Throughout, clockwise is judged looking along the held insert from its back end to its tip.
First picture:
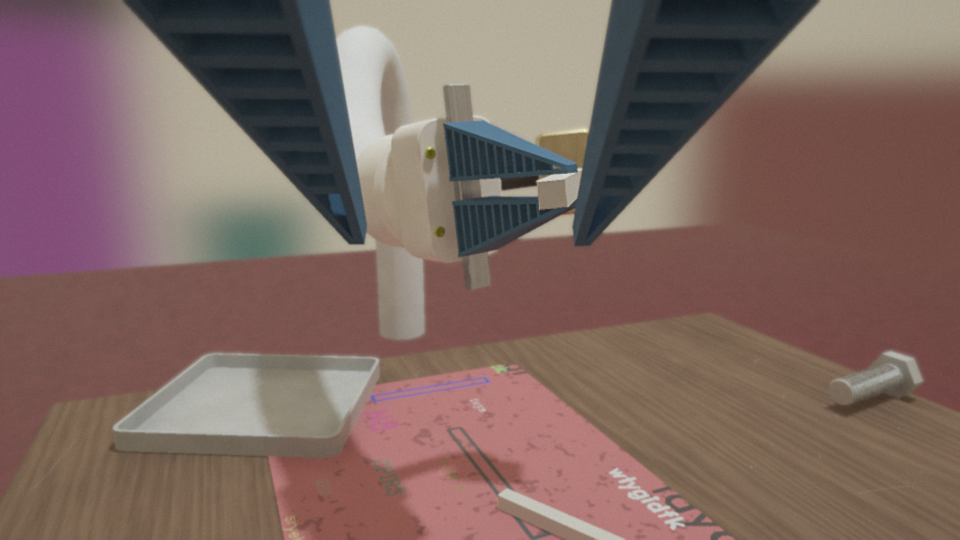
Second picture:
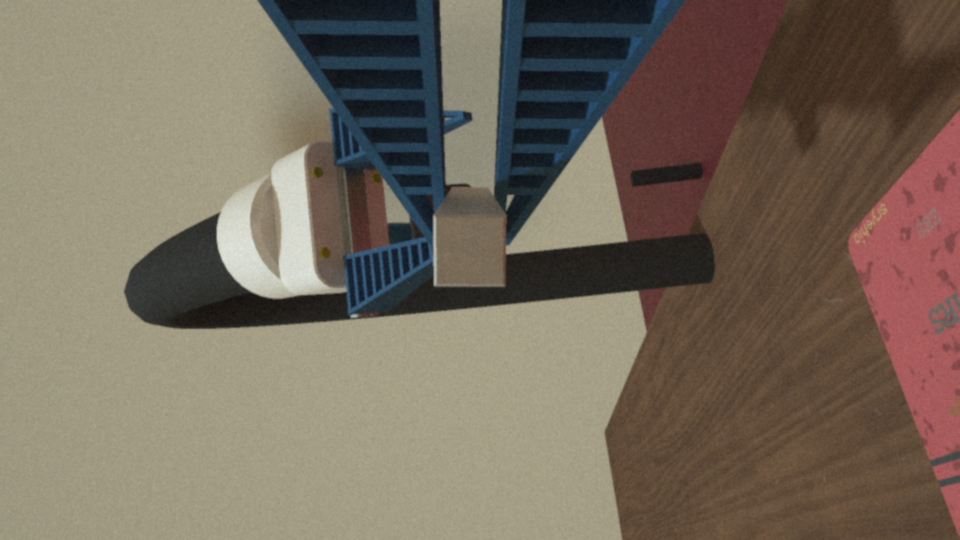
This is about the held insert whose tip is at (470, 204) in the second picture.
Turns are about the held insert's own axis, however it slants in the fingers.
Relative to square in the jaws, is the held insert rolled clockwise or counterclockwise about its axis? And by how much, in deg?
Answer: 0.0°
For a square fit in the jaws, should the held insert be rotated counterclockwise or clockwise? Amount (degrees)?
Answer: 0.0°
